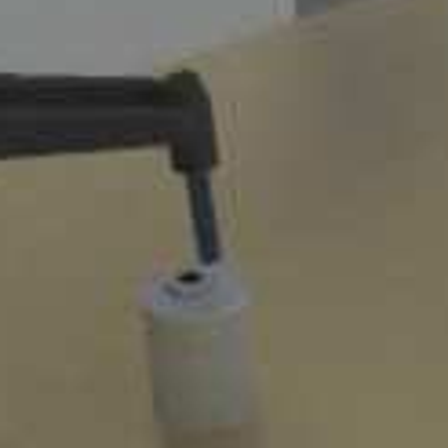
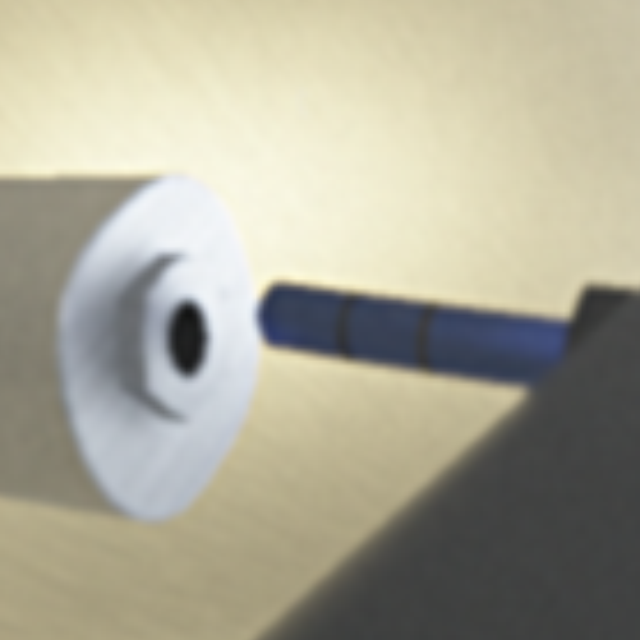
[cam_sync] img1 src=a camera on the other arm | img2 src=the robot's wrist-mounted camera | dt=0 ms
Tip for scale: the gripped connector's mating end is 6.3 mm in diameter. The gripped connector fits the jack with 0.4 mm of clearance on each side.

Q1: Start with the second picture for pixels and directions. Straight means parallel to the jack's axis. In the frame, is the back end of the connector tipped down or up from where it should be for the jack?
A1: down
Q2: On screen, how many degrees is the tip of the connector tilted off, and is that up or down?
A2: 5°, up
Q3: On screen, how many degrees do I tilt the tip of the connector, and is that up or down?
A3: 5°, down
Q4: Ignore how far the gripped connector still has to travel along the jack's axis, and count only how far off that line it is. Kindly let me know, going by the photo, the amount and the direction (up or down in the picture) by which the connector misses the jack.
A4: Up, 2.6 mm
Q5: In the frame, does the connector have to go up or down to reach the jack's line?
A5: It has to go down in the frame.
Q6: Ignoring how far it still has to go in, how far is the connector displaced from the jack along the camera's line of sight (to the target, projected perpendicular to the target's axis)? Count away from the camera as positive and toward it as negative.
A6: +5.4 mm
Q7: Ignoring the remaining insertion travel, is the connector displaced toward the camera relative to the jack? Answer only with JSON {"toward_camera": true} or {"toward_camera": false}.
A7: {"toward_camera": false}
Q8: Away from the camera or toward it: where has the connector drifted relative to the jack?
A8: Away from it
